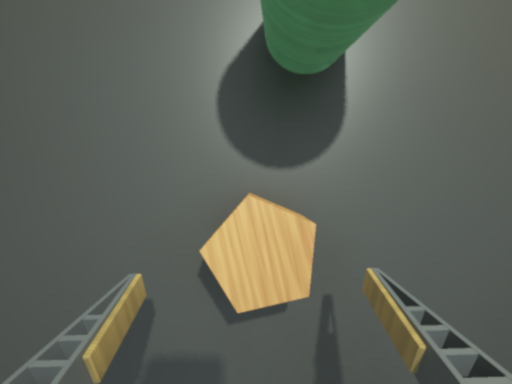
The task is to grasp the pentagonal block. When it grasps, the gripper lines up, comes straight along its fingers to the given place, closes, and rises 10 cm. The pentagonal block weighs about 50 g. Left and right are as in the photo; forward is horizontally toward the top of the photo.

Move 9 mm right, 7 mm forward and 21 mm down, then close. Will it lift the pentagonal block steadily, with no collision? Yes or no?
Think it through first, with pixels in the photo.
Open fingertips: (176, 256) and (361, 252)
Their height above the table: 21 mm
Way in: clear.
The fingers overlap it by 18 mm from their tips.
Width at the pads: 54 mm
Once gripped, the pads press on it about 20° from head-on.
Weight: about 50 g
Center of mass: (260, 246)
The pads can hold that.
Answer: Yes

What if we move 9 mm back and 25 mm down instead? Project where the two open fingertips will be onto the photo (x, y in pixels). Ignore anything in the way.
(164, 281) and (342, 276)

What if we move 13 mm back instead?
(144, 311) and (363, 305)

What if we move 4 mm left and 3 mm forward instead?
(136, 278) and (355, 272)

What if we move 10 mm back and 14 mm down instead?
(156, 292) and (351, 287)

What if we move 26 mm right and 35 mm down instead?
(211, 260) and (378, 256)

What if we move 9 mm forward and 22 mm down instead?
(162, 251) and (345, 247)
